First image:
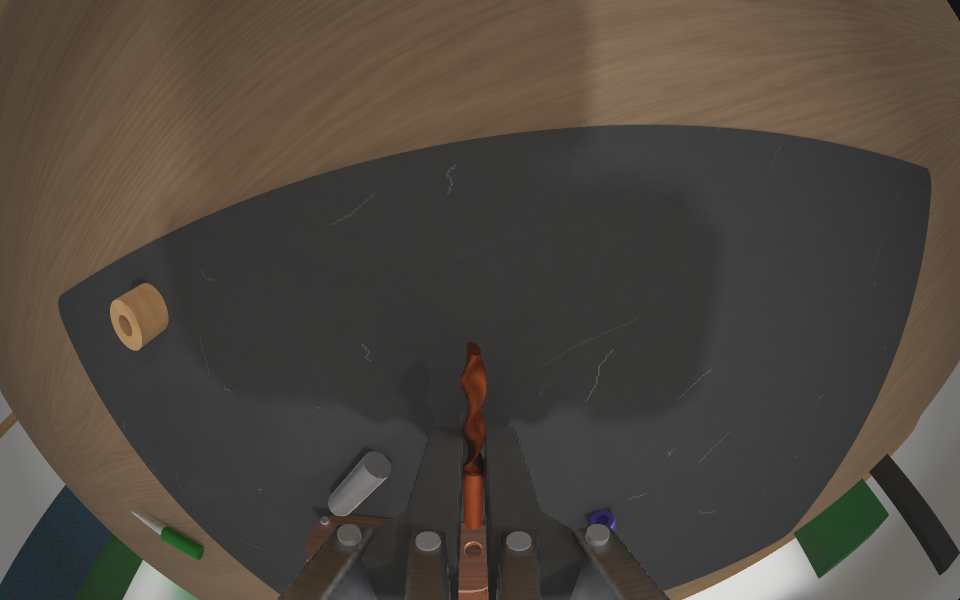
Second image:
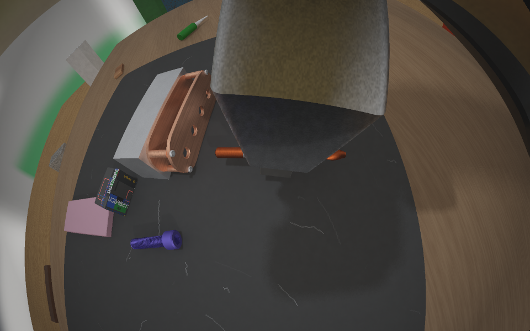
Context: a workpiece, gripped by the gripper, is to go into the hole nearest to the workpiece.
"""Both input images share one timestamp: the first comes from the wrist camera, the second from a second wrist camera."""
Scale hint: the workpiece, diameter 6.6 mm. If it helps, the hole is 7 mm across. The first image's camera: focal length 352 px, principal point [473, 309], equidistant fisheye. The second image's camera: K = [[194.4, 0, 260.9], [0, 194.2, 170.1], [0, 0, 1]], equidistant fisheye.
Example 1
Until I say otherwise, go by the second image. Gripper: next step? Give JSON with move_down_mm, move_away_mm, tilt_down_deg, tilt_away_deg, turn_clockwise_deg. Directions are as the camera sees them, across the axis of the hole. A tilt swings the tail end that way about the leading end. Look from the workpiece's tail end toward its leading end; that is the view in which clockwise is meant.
{"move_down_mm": 0.0, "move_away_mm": 0.0, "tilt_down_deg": 0, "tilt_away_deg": 0, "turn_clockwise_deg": 0}
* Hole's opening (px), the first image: [473, 549]
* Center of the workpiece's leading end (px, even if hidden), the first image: [473, 523]
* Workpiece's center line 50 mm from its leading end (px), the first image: [473, 429]
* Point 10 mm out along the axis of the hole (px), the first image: [473, 538]
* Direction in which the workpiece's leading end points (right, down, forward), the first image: [0.00, 0.91, 0.42]
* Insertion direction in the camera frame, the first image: [0.00, 0.91, 0.42]
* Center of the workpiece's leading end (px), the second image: [217, 152]
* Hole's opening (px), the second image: [186, 152]
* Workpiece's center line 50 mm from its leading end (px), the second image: [299, 153]
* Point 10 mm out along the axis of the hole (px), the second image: [199, 152]
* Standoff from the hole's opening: 23 mm
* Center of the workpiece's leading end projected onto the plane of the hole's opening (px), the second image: [186, 152]
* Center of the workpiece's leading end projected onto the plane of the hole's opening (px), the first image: [473, 549]
